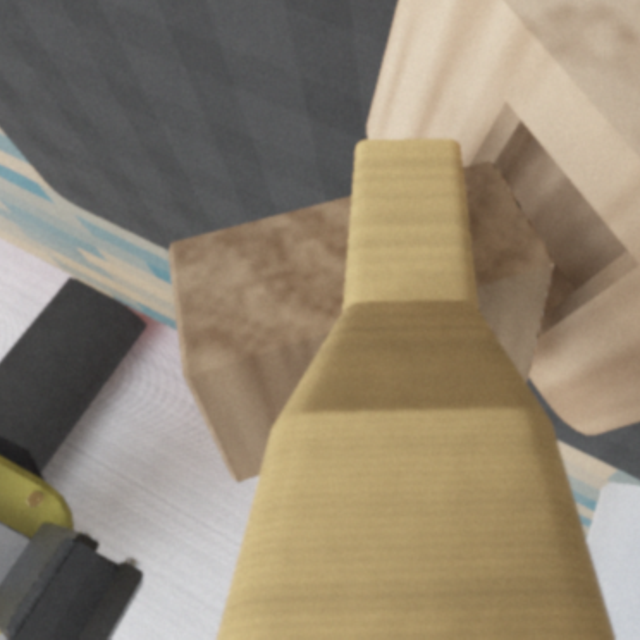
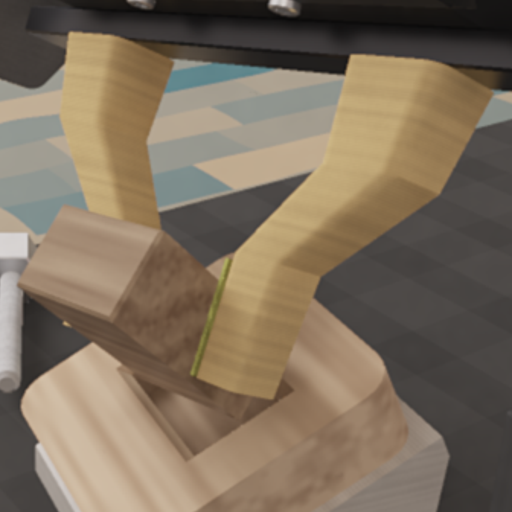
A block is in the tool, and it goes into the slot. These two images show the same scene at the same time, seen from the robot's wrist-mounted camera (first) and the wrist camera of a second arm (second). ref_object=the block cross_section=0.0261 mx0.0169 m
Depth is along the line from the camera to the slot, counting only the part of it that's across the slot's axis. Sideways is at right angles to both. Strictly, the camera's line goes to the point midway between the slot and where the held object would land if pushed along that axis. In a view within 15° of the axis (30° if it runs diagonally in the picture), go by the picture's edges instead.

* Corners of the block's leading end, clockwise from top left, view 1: [496, 166], [554, 261], [529, 373], [483, 282]
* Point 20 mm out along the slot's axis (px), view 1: [399, 315]

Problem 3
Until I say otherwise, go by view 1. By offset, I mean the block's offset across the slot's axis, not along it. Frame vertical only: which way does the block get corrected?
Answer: Toward the top

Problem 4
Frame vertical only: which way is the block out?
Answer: Toward the bottom
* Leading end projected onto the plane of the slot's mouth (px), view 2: [219, 374]

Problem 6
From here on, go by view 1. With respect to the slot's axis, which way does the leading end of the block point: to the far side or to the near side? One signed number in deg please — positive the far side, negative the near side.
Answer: -7

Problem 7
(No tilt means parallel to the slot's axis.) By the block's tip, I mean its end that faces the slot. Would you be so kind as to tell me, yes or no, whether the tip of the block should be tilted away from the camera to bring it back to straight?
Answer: Yes
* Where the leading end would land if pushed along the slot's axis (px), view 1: [534, 259]
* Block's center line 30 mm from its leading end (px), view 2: [119, 285]
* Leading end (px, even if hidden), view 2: [212, 361]
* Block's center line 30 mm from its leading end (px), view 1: [284, 343]

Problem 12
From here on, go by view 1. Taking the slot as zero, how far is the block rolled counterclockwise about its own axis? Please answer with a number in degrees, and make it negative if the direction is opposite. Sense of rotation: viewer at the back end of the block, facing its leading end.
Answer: 20

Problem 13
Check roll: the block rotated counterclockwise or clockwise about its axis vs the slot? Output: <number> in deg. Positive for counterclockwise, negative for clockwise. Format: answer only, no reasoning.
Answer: 20
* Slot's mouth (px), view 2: [199, 379]
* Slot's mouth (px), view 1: [522, 233]
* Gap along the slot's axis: 4 mm
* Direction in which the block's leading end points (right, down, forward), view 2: [0.64, 0.46, 0.62]
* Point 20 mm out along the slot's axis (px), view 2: [160, 306]
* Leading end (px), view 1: [513, 273]

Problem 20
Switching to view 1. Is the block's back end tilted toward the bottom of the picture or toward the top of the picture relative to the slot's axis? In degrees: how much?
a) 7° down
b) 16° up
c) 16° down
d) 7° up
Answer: b

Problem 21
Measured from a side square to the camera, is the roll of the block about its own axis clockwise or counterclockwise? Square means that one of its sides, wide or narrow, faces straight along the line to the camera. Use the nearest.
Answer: Counterclockwise
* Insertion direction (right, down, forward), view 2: [0.44, 0.69, 0.57]
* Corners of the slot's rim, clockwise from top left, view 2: [127, 368], [207, 315], [280, 390], [190, 449]
